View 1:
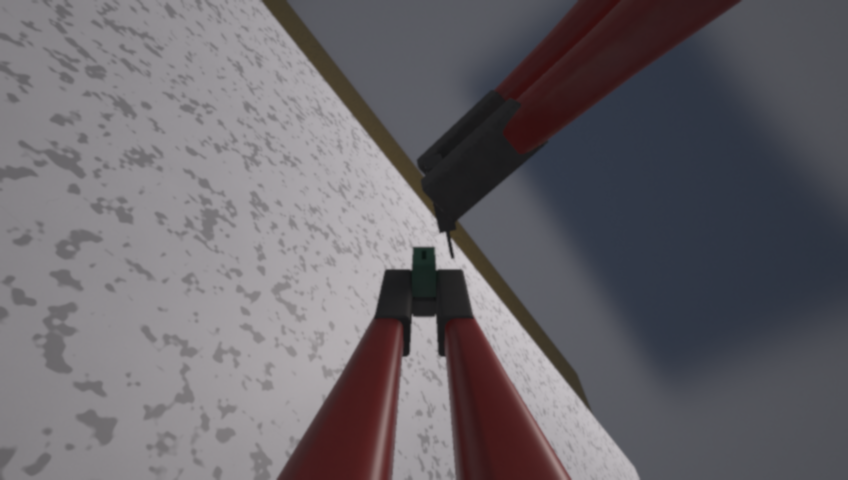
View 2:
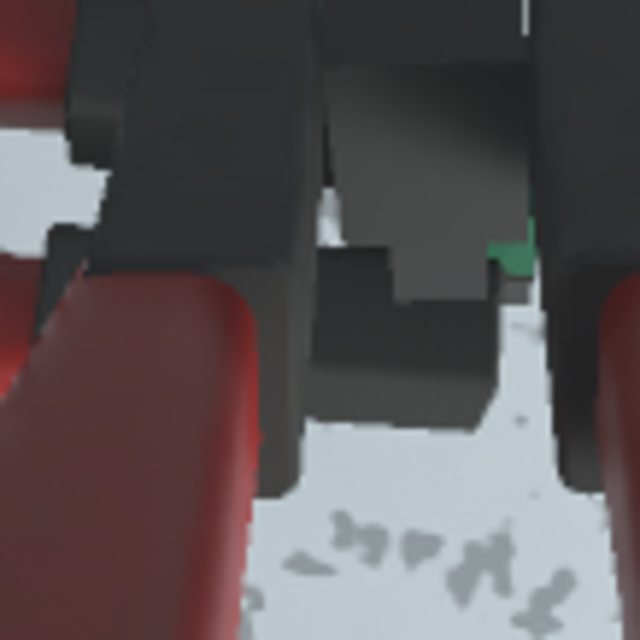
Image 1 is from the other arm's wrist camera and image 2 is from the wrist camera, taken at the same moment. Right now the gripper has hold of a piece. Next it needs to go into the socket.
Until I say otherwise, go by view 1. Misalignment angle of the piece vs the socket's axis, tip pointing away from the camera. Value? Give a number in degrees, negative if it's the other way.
3
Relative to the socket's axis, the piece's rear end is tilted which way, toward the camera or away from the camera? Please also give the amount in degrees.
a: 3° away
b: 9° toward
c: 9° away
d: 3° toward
d
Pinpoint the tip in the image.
[451, 254]
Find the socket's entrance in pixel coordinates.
[424, 254]
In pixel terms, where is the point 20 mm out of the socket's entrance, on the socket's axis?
[424, 203]
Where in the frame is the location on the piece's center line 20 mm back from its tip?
[441, 204]
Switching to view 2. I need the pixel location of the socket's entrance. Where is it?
[450, 163]
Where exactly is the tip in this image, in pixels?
[441, 292]
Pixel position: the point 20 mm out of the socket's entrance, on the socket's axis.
[451, 67]
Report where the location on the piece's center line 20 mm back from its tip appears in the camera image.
[431, 151]
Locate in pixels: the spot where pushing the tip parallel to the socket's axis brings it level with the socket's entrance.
[441, 293]
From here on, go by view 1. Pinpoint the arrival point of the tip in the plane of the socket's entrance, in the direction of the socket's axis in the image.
[451, 255]
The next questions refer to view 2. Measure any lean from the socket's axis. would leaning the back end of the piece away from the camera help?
no
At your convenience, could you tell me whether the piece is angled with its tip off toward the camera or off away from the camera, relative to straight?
Toward
